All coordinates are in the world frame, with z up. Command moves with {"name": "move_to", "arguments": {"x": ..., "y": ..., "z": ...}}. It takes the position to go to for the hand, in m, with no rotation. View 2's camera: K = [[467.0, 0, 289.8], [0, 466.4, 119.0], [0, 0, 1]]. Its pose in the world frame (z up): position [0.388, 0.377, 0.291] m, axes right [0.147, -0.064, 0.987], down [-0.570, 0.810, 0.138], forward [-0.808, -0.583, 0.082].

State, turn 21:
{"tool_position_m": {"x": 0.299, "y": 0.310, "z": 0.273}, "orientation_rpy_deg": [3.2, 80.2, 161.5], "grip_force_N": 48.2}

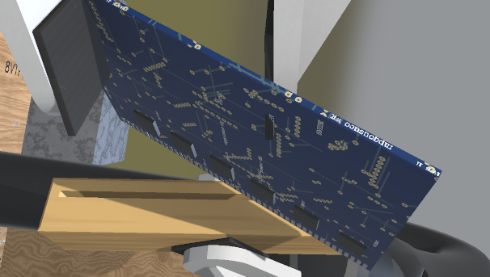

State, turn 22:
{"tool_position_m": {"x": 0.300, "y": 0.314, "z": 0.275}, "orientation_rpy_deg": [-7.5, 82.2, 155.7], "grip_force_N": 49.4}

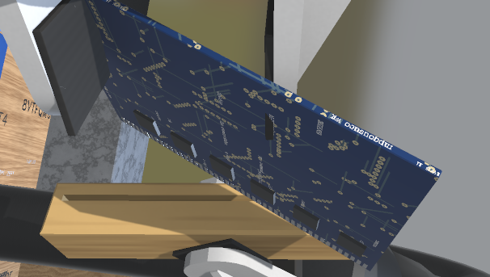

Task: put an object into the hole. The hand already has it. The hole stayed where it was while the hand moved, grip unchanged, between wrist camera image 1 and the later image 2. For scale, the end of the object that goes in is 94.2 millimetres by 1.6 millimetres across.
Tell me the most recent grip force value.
49.4 N
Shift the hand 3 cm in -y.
{"name": "move_to", "arguments": {"x": 0.300, "y": 0.284, "z": 0.275}}
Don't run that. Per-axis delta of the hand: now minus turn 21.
{"x": 0.001, "y": 0.004, "z": 0.002}
